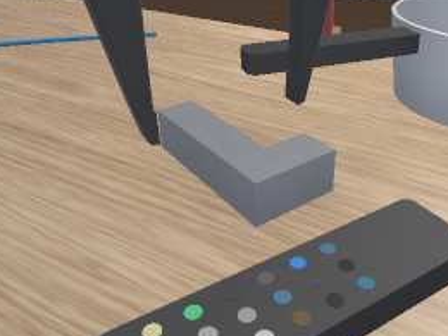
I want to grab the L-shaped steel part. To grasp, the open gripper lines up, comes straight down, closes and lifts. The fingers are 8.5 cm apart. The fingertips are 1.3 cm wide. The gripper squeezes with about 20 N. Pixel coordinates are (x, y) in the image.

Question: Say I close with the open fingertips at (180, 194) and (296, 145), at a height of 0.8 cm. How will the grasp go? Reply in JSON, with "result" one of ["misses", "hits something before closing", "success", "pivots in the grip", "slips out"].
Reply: {"result": "success"}
